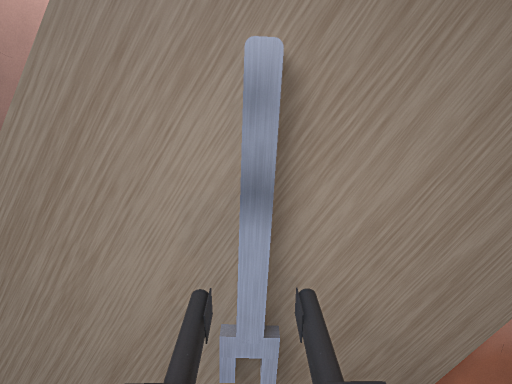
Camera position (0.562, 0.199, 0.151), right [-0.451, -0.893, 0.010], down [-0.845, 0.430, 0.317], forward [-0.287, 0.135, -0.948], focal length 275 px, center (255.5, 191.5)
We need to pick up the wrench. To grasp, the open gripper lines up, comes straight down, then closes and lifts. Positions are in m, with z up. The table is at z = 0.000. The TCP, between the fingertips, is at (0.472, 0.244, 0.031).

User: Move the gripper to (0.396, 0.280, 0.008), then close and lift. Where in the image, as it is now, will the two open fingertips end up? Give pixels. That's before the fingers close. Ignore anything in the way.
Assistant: (225, 376) and (287, 376)

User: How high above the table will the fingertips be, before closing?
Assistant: 0.008 m

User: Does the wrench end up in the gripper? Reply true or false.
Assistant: false

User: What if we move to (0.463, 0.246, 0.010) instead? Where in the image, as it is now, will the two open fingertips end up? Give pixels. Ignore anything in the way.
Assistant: (222, 289) and (294, 289)

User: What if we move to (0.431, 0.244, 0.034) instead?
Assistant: (247, 358) and (325, 357)

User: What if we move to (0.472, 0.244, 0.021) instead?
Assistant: (214, 288) and (292, 288)

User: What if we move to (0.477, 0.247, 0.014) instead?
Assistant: (207, 276) and (282, 276)

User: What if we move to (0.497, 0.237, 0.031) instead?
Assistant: (199, 259) and (287, 259)
